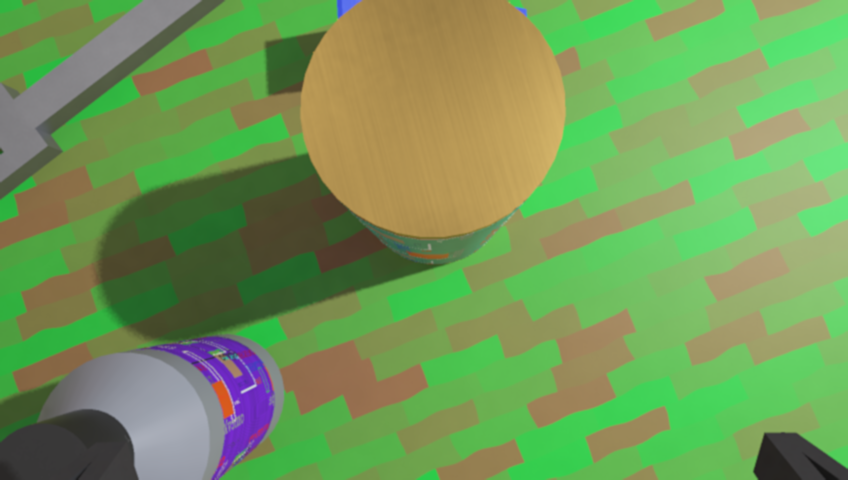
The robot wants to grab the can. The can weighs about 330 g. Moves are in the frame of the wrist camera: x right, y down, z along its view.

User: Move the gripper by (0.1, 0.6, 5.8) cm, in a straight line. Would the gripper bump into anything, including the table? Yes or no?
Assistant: No
